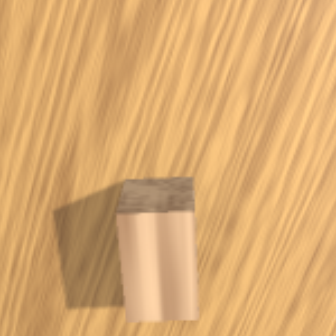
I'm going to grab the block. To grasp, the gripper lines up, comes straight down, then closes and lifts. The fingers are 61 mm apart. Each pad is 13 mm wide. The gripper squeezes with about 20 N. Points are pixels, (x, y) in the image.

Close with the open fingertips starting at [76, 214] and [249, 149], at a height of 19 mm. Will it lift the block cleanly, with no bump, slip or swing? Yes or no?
No
